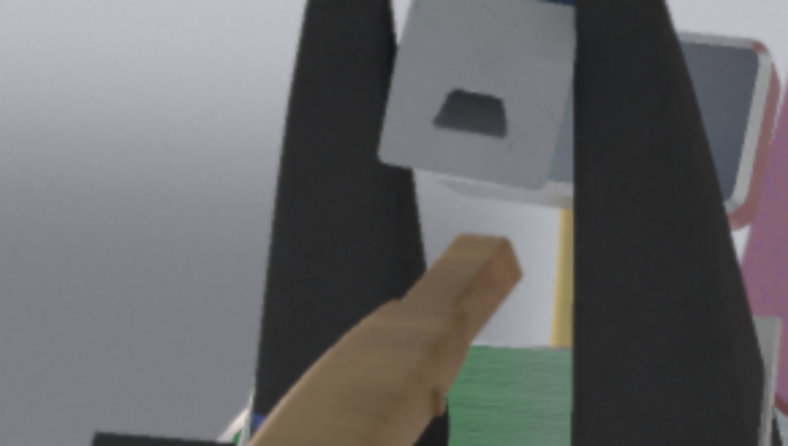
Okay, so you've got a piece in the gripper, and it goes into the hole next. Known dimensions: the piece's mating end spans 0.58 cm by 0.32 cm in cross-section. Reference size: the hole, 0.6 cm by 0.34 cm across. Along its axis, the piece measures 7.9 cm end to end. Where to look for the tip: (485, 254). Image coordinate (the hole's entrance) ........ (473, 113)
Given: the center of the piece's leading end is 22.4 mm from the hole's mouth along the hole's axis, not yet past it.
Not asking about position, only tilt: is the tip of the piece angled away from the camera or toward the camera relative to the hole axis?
Toward

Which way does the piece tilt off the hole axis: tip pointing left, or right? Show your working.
Tip at (485, 254)
20 mm back along its center line: (375, 387)
If it were straight, that would be at (462, 395)
The difference has a component of 87.5 px left
At about 15.6 px/mm, that's 87.5 / 15.6 = 5.6 mm
Its tail end leans asin(5.6 / 20) = 16° that way, so its tip points right
Final answer: Right

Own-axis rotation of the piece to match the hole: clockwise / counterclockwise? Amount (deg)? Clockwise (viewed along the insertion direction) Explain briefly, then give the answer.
Across its tip, its midline runs from (447, 250) to (523, 257)
Matched to the hole, that would run from (448, 241) to (522, 266)
So it's rolled about 14° counterclockwise
Final answer: 14° clockwise

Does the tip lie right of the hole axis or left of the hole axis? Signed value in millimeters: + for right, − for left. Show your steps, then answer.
Tip at (485, 254), hole at (473, 113)
Gap along the axis ≈ 22.4 mm
Pushed straight in, it lands at (505, 127)
Its miss has a component of 33.8 px right
Scale that way ≈ 12.64 px/mm
Offset = 33.8 / 12.64 = 2.7 mm
Final answer: 2.7

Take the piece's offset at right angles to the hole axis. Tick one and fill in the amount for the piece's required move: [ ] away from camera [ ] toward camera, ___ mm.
Toward camera, 0.7 mm

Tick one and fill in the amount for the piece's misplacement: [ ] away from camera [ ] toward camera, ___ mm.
Away from camera, 0.7 mm

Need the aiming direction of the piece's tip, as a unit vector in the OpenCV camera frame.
[0.47, -0.55, 0.69]

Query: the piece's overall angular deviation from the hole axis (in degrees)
17
